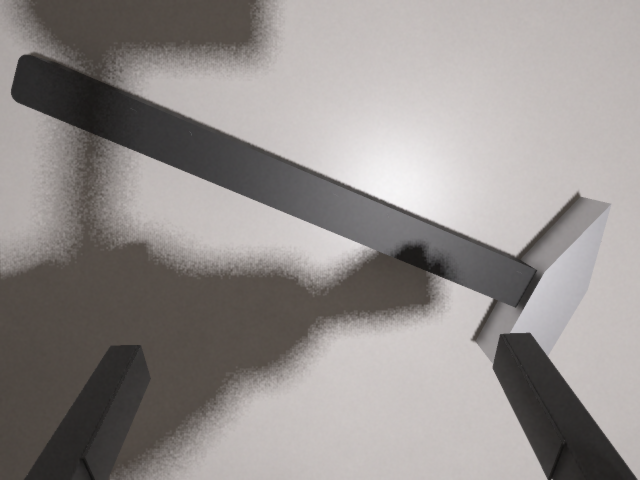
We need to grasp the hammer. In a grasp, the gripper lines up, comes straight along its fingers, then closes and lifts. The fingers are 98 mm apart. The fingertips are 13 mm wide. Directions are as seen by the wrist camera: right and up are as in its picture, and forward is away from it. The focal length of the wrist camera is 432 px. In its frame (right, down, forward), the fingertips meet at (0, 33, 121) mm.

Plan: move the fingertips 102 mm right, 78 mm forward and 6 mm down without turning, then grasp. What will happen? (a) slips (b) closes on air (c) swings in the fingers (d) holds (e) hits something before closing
d

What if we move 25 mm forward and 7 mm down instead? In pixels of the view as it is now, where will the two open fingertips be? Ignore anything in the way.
(176, 360) and (465, 351)

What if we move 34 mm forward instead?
(184, 335) and (457, 326)
